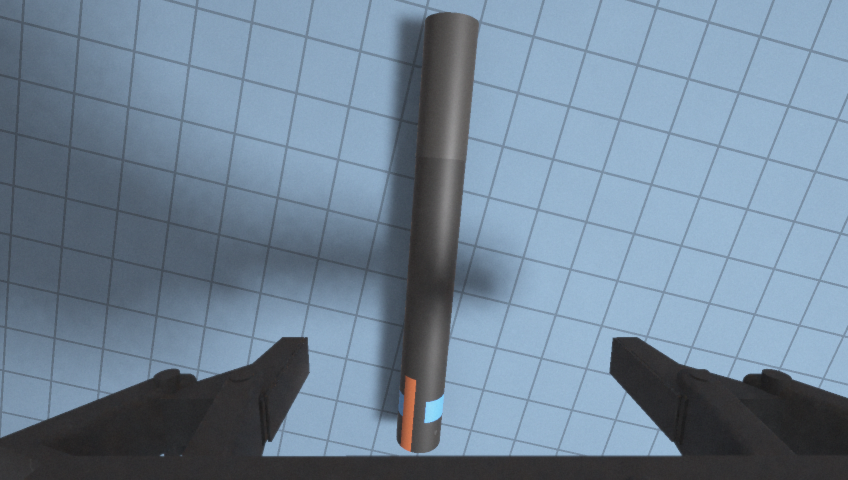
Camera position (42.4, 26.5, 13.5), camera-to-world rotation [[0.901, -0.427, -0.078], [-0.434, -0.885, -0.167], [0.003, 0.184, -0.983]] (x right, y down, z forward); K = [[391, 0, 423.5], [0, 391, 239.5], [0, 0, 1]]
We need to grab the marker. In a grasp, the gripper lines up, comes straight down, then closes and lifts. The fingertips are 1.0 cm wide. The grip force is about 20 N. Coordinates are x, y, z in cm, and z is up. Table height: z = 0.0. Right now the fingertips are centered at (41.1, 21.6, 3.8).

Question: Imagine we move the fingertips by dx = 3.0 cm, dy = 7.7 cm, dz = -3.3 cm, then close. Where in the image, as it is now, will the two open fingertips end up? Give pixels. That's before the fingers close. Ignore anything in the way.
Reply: (304, 58) and (564, 59)

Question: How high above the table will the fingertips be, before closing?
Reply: 0.5 cm

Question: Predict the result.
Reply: It's held firmly, and lifts cleanly.
